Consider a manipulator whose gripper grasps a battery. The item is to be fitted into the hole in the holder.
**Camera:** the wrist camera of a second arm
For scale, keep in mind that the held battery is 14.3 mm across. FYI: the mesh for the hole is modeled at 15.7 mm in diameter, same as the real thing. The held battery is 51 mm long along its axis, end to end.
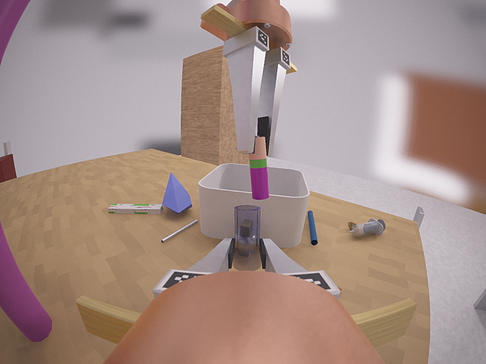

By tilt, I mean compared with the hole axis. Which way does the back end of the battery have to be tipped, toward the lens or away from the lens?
Away from the lens

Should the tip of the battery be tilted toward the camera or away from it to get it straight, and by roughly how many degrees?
Toward the camera, 6.3°

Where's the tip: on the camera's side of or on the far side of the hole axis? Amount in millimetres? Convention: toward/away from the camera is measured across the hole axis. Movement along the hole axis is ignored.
Can't tell exactly from this view: somewhere between 5 mm to the far side and 20 mm to the far side. A closer look or another angle would help.

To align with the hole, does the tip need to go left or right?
left

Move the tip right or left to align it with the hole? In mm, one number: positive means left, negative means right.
+10
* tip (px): (260, 197)
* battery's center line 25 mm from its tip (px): (258, 168)
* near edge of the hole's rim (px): (247, 209)
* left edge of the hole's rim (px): (237, 207)
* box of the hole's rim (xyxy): [237, 205, 257, 209]
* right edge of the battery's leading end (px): (269, 197)
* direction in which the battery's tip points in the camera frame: [0.09, 0.98, 0.19]
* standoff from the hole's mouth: 5 mm
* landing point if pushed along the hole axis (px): (260, 203)
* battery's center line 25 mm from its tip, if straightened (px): (261, 167)
